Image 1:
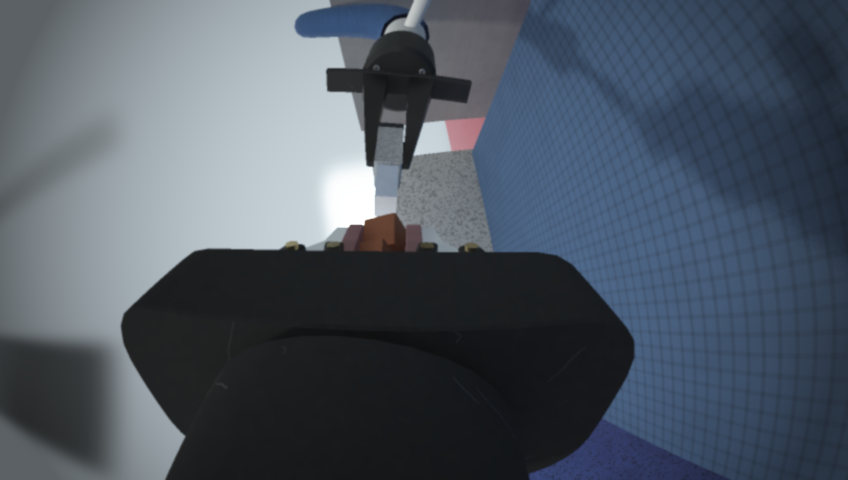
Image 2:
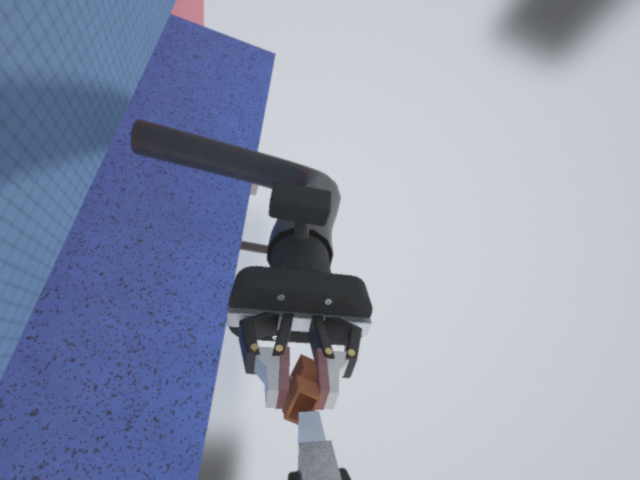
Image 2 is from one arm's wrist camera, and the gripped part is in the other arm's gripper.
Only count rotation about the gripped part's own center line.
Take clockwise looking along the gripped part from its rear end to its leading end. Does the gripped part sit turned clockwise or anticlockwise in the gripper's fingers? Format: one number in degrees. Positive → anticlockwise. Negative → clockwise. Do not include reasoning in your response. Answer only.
21
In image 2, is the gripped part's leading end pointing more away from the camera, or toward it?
toward
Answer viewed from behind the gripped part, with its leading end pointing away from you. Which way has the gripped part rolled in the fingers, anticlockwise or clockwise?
anticlockwise
